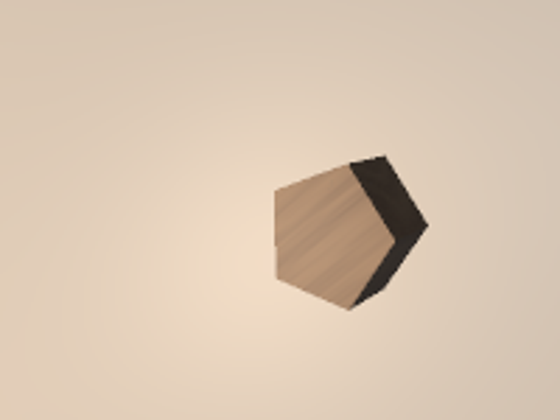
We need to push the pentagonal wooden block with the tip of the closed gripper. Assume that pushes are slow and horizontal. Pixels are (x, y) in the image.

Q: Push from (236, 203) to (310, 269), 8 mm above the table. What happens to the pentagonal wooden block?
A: It slides, and turns counterclockwise by about 30° (seen from above).
